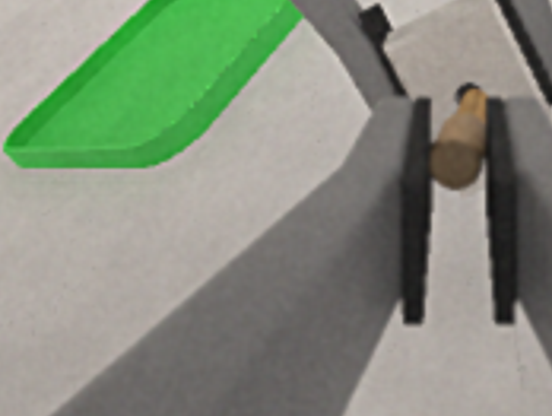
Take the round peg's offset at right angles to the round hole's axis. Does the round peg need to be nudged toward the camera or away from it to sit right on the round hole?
Away from it
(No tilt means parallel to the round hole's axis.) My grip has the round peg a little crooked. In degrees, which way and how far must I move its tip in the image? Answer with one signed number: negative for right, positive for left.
5°
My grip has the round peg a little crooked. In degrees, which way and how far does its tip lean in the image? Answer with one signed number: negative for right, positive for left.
-5°
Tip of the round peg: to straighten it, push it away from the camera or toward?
Toward
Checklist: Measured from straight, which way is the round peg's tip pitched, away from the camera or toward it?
The tip is pitched 5° away from the camera.
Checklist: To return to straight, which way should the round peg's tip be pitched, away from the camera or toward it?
The tip should be pitched 5° toward the camera.
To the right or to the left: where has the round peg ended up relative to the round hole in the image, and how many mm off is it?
To the right, 1.3 mm
